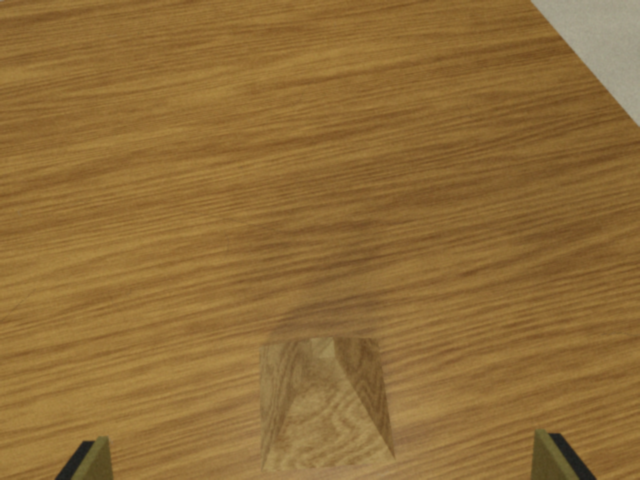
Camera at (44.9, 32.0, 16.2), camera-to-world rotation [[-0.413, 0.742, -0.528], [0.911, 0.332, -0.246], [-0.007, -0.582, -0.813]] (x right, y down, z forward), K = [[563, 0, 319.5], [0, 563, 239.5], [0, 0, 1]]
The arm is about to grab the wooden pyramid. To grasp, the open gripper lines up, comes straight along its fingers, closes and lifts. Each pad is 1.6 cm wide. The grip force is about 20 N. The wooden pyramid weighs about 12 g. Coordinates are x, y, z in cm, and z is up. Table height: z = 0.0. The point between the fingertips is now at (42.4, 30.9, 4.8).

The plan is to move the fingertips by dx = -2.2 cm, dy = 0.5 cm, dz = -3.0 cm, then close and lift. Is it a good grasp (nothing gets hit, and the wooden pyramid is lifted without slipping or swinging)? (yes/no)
no

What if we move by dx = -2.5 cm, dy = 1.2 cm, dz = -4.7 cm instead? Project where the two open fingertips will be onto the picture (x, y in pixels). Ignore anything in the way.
(253, 446) and (541, 441)

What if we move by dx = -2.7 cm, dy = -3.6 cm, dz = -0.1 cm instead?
(60, 297) and (401, 292)

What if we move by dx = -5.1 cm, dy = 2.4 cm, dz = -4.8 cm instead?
(332, 380) and (600, 376)

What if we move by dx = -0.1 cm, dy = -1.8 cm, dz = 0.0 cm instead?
(41, 428) and (441, 422)
